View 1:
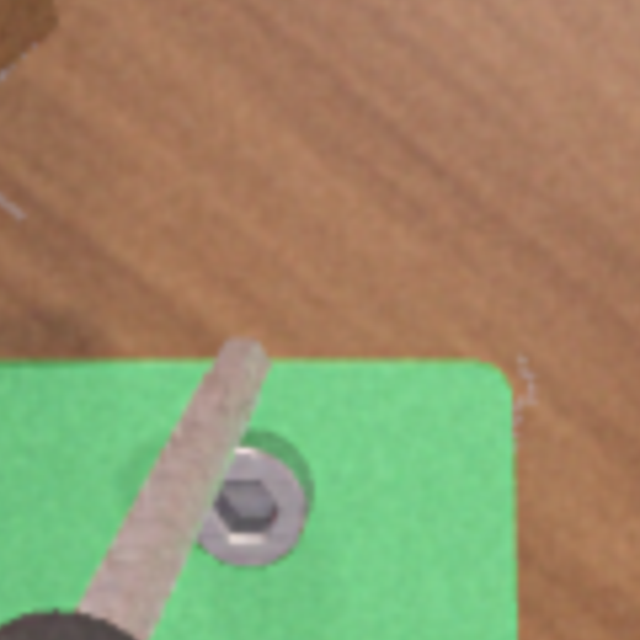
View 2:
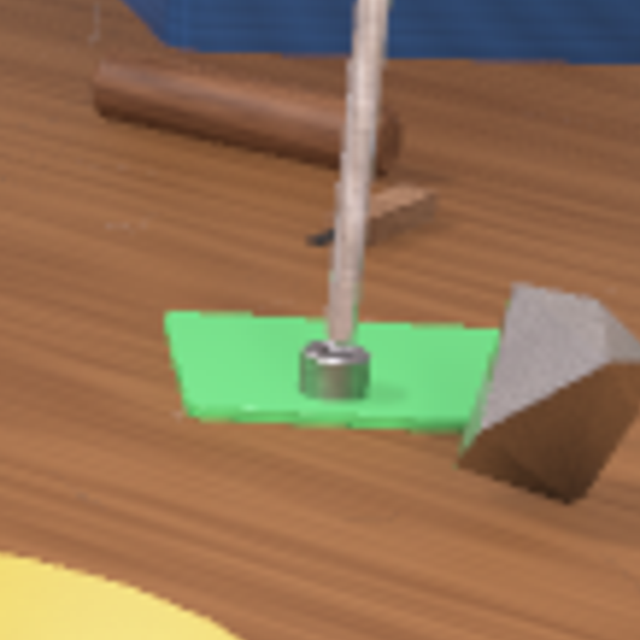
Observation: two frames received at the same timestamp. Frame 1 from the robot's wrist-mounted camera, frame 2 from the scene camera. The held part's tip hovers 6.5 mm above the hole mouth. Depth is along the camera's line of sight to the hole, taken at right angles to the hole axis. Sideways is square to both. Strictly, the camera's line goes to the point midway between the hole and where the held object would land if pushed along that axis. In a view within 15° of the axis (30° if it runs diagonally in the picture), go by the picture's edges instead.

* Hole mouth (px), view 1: (244, 510)
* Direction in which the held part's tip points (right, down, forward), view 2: [-0.09, 0.96, 0.27]
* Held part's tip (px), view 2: (340, 339)
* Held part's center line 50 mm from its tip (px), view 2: (370, 28)
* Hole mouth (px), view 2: (336, 350)
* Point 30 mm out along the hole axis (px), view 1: (197, 622)
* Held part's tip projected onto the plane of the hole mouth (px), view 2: (336, 378)
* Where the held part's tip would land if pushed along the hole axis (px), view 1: (253, 344)
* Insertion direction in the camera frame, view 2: [-0.09, 0.96, 0.27]
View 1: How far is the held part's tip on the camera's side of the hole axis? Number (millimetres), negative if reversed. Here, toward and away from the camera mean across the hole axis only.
14
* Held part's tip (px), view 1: (243, 363)
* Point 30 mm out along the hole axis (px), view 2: (354, 170)
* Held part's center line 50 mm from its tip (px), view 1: (152, 546)
